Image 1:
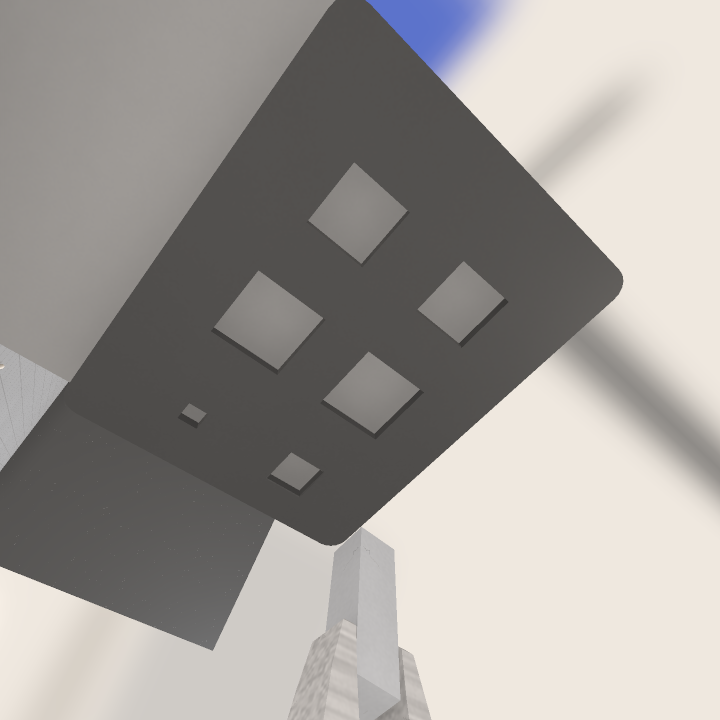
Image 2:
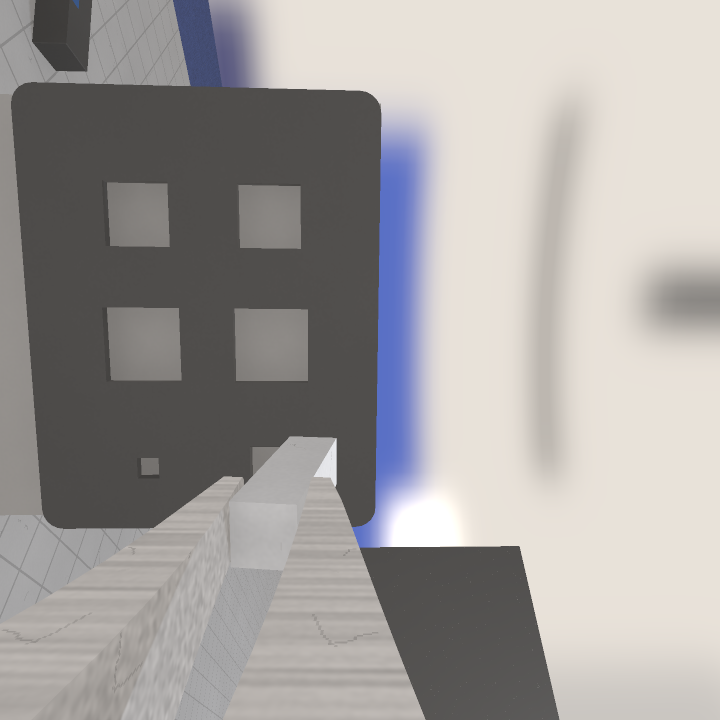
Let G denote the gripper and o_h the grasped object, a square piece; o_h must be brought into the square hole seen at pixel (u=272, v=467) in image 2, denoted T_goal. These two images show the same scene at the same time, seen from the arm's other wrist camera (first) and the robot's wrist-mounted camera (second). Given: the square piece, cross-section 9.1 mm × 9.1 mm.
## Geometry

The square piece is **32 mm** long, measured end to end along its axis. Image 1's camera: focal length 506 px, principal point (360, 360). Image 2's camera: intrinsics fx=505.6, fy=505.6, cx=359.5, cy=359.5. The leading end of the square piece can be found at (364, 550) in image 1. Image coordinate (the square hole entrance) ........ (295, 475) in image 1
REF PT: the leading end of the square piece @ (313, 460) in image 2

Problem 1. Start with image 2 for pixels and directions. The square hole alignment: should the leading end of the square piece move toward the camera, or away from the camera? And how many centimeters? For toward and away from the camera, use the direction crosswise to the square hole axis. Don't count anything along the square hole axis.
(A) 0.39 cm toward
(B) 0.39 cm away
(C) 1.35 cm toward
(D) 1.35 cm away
D

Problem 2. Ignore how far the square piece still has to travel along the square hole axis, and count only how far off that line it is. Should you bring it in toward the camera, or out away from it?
Out away from it

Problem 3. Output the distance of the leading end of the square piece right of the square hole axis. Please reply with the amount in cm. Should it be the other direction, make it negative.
0.80

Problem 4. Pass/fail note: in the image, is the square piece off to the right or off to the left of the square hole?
Off to the right

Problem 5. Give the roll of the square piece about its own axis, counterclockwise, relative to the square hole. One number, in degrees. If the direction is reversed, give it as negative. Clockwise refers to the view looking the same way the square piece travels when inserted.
0.5

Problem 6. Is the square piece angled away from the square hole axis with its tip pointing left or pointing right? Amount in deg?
right, 8.5°

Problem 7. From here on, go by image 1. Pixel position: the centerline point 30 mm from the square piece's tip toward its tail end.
(359, 688)

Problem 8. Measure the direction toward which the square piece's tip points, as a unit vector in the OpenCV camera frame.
[0.03, -0.38, 0.93]

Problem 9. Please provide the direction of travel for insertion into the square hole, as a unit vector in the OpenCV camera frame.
[-0.07, -0.48, 0.88]

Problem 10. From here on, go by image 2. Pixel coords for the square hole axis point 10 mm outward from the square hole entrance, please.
(266, 483)

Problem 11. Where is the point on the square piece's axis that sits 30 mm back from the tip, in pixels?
(267, 529)

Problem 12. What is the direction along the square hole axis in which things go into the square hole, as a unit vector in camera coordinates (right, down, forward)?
[-0.04, -0.13, 0.99]

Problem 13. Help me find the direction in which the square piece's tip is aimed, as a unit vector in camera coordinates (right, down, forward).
[0.11, -0.12, 0.99]

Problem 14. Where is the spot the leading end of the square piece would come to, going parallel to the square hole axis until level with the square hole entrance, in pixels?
(319, 425)

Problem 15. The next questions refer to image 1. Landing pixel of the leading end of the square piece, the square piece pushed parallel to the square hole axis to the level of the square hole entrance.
(356, 470)

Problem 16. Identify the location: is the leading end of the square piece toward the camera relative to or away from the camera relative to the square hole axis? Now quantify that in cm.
toward, 0.10 cm

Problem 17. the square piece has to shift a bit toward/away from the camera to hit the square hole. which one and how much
away, 1.0 mm
